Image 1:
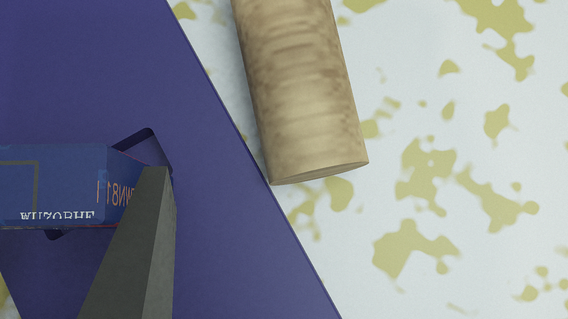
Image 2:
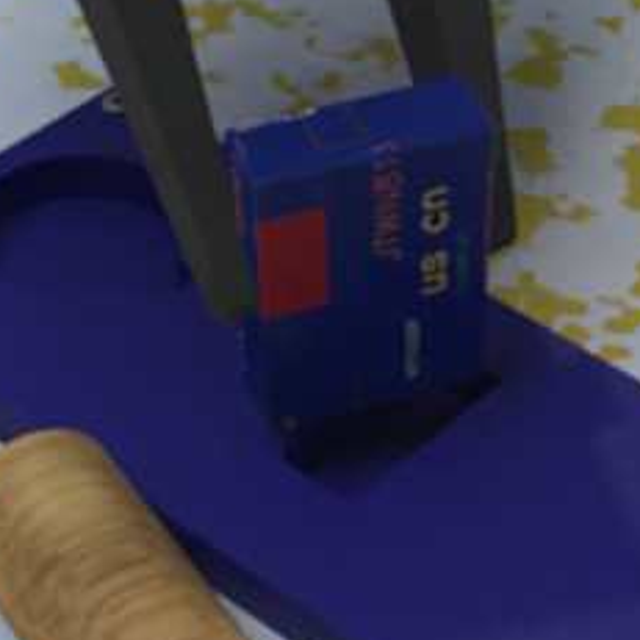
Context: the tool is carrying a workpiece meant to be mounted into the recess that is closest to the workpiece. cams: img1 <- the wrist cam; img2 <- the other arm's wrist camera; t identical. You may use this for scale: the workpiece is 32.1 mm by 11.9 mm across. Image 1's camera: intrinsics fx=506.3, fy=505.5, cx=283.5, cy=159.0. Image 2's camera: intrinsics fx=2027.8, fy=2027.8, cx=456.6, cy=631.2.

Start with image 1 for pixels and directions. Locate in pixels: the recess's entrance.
(100, 183)

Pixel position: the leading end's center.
(104, 202)

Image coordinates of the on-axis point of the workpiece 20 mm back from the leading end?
(65, 196)

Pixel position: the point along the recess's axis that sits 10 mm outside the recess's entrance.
(81, 179)

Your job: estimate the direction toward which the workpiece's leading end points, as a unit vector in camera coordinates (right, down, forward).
[0.01, 0.15, 0.99]

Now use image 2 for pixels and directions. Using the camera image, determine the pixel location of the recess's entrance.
(393, 417)

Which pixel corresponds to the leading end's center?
(364, 380)

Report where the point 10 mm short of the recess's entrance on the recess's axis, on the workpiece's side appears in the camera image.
(395, 364)

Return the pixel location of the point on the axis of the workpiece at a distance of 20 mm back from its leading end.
(362, 271)

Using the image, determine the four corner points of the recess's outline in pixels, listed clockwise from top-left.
(277, 457), (433, 337), (505, 379), (350, 504)

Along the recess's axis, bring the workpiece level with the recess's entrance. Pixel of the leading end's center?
(363, 399)

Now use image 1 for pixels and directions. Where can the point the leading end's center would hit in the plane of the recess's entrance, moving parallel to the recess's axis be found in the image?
(110, 203)

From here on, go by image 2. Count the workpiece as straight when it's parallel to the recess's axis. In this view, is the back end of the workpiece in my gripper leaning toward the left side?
Yes

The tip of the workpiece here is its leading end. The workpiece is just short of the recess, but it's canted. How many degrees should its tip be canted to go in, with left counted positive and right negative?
+1.6°

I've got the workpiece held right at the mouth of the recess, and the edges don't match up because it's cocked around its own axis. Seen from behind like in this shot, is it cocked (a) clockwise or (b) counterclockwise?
a

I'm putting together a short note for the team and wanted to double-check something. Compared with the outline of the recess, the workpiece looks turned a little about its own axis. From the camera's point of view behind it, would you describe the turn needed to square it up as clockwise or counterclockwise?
Counterclockwise

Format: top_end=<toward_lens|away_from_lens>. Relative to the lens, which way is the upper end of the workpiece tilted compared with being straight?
top_end=toward_lens

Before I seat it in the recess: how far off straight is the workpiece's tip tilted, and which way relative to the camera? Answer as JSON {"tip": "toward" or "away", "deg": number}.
{"tip": "away", "deg": 1.7}

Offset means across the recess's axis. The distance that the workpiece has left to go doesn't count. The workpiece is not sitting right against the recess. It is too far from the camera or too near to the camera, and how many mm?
Too far from the camera, by 3.5 mm.

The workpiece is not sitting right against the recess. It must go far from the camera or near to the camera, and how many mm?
Near to the camera, by 3.5 mm.

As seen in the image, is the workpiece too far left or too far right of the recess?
Too far left

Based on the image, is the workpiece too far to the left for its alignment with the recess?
Yes
